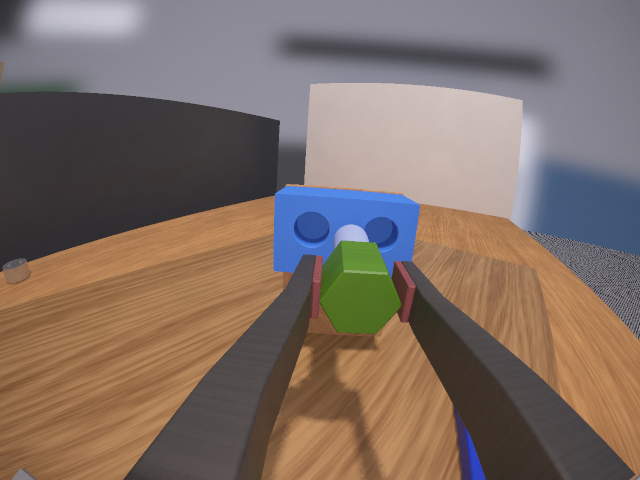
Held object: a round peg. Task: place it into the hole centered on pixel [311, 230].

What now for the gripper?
Tilt the round peg's rear end 3 deg to the near side, pivoting on its tip. Shift the round peg 18.1 mm left and 3.8 mm to the near side. Then guide it straight in.
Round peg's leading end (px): (350, 241)
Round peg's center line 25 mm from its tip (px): (354, 263)
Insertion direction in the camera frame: [0.04, -0.28, 0.96]
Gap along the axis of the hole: 4.6 mm
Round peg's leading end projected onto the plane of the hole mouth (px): (350, 238)
